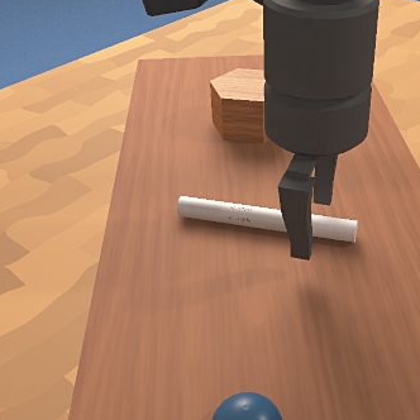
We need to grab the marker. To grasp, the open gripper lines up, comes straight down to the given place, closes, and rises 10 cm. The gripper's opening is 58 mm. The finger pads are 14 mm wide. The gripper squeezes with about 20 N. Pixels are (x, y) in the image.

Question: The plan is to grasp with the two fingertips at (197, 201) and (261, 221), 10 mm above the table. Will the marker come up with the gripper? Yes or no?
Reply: No
